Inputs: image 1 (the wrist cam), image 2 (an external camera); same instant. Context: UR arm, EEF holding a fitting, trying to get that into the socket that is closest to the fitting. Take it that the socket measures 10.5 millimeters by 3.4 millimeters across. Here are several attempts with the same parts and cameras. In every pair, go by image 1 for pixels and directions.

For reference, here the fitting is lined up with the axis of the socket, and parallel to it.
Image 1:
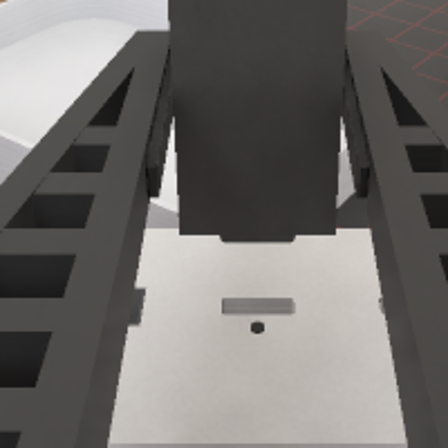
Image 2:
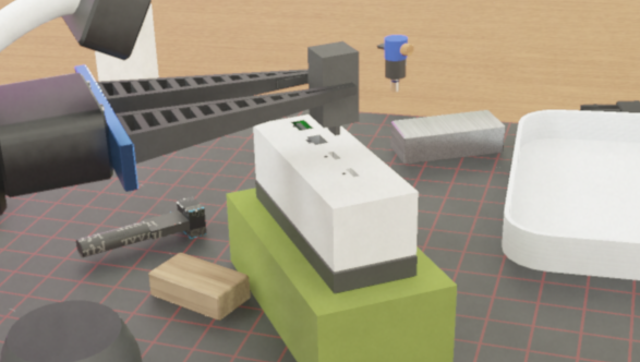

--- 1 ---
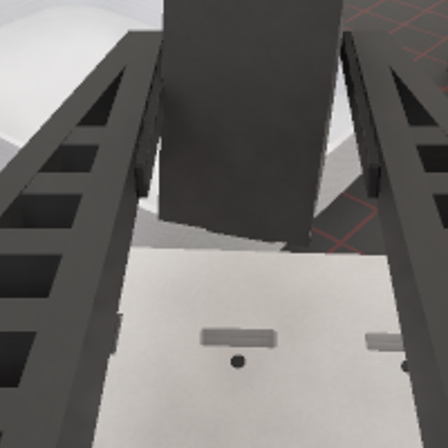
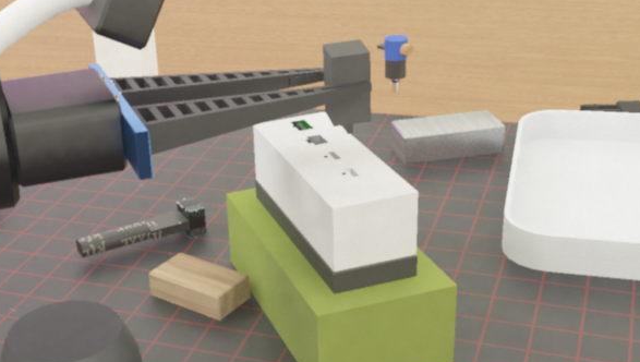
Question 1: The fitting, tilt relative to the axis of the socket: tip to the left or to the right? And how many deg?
2° left
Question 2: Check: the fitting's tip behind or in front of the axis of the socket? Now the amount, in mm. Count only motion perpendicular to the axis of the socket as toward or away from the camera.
7.5 mm behind
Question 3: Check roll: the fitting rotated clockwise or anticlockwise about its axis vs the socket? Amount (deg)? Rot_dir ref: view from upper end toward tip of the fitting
10° clockwise

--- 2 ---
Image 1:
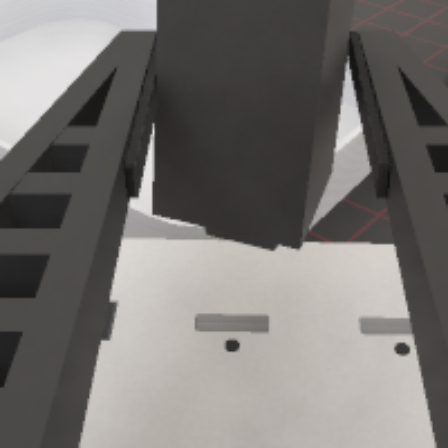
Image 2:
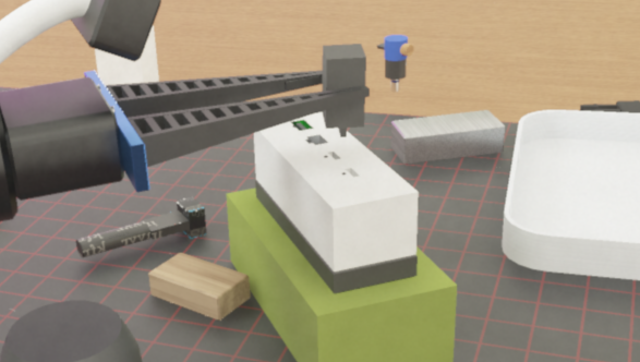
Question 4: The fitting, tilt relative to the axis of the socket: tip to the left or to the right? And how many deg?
3° left
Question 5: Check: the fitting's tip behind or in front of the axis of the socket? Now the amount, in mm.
4.0 mm behind
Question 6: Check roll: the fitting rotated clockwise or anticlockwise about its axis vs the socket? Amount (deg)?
16° clockwise
